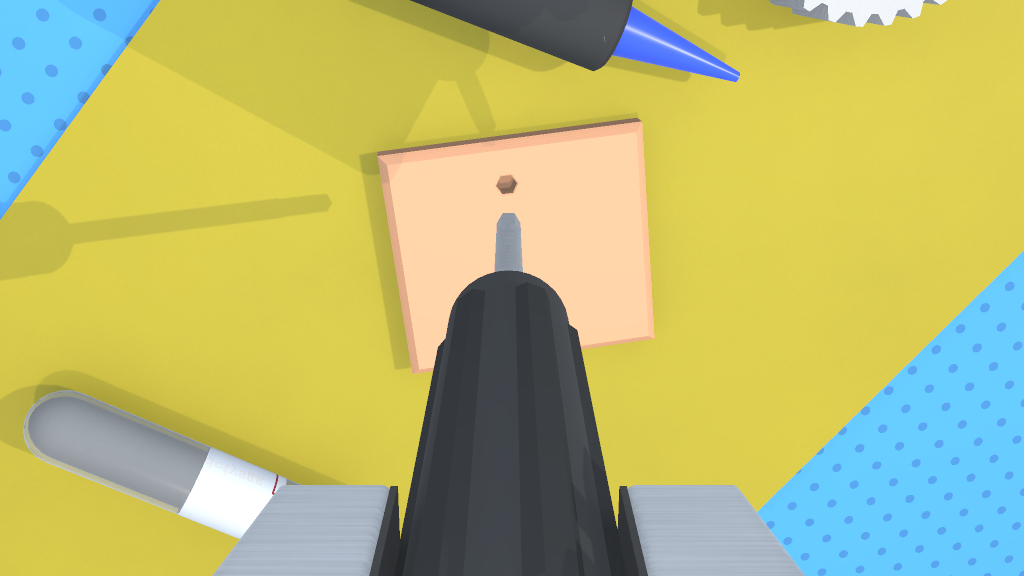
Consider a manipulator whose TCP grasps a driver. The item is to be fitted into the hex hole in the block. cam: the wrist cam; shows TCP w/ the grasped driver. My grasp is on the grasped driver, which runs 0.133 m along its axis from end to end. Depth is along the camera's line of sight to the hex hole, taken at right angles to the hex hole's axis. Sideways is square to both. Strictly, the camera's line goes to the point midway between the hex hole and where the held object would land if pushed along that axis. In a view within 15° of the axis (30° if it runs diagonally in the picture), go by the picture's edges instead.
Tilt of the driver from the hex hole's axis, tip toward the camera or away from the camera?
away

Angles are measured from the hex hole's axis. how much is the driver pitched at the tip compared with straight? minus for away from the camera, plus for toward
-5°

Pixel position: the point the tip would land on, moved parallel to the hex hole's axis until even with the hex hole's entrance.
(490, 178)

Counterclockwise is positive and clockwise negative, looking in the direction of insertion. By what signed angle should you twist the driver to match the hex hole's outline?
+6°

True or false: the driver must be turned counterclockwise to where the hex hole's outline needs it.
True

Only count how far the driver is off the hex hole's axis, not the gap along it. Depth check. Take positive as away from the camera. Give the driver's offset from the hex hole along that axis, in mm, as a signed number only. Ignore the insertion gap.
-2.9

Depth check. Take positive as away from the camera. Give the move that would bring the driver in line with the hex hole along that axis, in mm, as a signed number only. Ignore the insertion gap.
+2.9

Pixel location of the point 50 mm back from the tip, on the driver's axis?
(508, 304)

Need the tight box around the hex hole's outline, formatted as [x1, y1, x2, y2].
[496, 175, 516, 194]

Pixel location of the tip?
(508, 222)

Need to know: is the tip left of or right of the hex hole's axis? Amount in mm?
left, 2.7 mm

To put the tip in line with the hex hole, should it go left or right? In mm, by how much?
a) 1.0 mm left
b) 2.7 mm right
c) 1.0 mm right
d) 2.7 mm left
b

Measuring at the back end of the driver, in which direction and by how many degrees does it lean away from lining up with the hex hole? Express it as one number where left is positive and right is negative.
+5°

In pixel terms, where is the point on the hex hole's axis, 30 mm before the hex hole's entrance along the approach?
(523, 221)

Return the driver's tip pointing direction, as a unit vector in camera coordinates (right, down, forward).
[0.00, -0.30, 0.95]

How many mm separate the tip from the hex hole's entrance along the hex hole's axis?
35.9 mm

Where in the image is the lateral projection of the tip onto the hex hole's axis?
(527, 230)

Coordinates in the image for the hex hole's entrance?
(506, 184)

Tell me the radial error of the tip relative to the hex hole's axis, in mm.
4.0 mm
